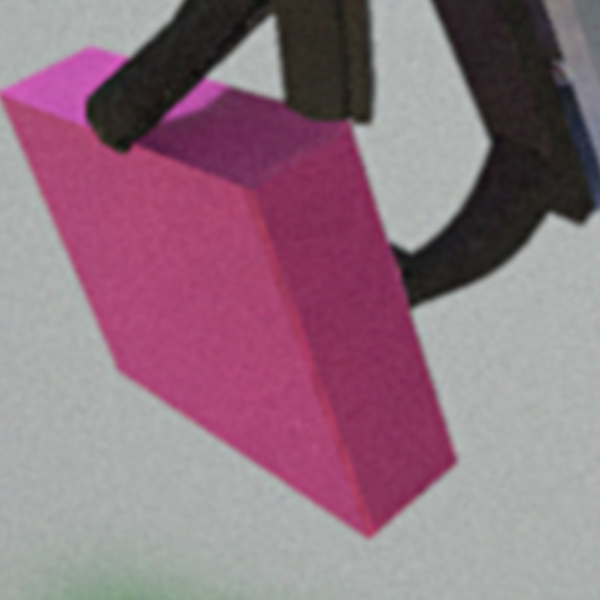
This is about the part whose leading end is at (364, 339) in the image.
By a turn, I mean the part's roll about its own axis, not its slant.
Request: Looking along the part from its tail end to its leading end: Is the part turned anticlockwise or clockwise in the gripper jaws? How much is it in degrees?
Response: anticlockwise, 15.8°
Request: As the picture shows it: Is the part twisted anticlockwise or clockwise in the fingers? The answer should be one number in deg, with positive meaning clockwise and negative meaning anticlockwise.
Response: 15.8
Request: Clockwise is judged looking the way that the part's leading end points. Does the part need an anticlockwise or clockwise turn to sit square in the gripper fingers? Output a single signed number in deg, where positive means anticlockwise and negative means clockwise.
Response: -15.8
